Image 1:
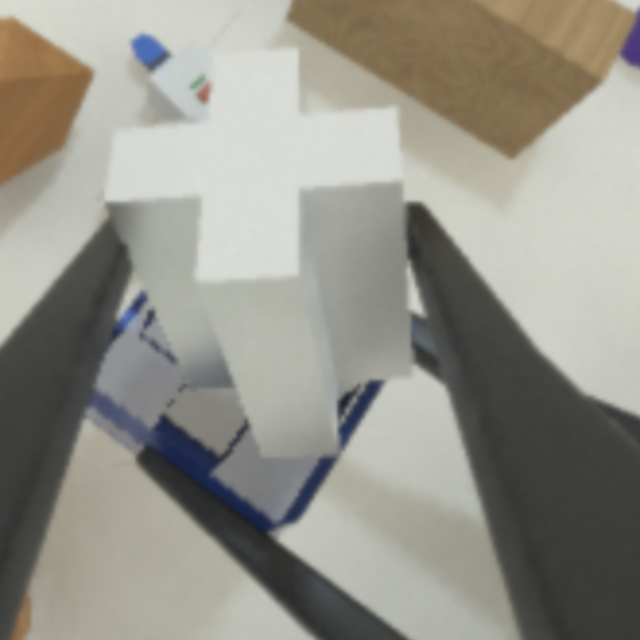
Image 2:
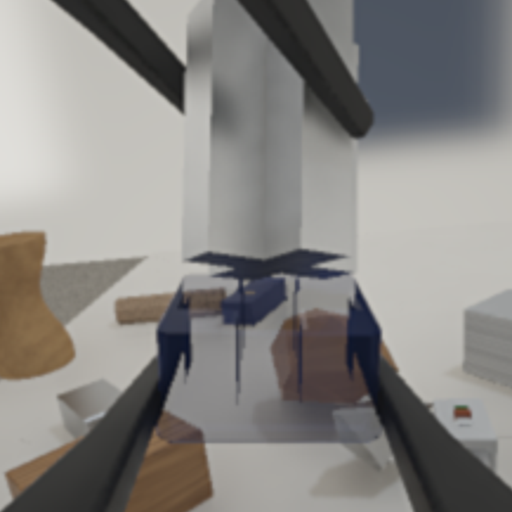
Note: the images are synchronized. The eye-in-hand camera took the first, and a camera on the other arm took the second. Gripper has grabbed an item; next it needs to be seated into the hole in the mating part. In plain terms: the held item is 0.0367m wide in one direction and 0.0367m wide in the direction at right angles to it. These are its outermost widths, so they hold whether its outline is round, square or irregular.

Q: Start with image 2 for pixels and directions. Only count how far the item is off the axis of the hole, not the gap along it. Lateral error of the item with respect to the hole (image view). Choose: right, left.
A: Right
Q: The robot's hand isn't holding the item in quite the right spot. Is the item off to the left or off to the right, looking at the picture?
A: It's off to the right.
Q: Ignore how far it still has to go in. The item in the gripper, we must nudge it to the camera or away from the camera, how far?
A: Away from the camera, 6.1 mm.
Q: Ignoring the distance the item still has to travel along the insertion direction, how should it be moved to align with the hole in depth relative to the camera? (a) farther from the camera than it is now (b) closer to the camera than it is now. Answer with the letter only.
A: a
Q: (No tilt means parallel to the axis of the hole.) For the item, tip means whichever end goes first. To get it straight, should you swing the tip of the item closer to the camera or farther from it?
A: farther
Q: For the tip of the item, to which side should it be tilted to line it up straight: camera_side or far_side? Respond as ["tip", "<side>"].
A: ["tip", "far_side"]
